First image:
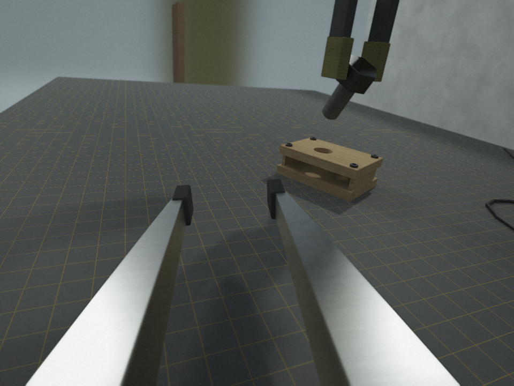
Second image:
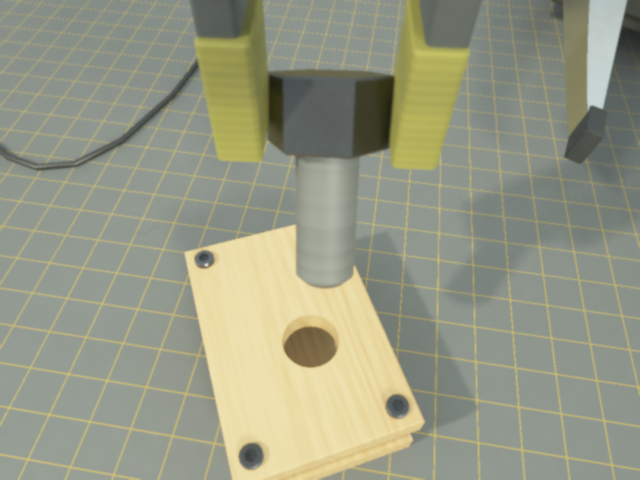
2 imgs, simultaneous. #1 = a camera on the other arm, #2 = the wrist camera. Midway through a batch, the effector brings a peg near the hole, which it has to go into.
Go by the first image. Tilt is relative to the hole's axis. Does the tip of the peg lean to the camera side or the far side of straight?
It leans to the far side, by 23.9°.

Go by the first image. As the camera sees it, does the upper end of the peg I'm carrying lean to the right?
Yes

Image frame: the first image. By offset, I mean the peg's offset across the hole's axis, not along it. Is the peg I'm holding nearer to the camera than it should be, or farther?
It's nearer than it should be.

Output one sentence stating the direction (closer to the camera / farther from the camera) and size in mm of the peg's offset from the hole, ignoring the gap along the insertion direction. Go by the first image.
The peg is 3 mm closer to the camera.

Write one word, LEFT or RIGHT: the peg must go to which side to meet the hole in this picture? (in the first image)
RIGHT

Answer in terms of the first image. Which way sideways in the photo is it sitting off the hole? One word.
left
